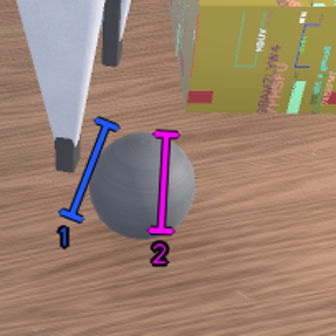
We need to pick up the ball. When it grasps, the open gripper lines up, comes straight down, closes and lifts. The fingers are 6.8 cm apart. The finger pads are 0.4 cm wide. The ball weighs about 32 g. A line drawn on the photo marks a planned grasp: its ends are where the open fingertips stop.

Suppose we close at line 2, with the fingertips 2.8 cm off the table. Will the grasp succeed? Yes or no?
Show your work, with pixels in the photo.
Open fingertips: (161, 230) and (166, 134)
Way in: clear.
The fingers overlap it by 1.8 cm from their tips.
Width at the pads: 4.2 cm
Once gripped, the pads press on it about 20° from head-on.
Weight: about 32 g
Center of mass: (142, 186), 0.9 cm horizontally from the middle of where it's gripped
The pads can hold that.
Answer: Yes
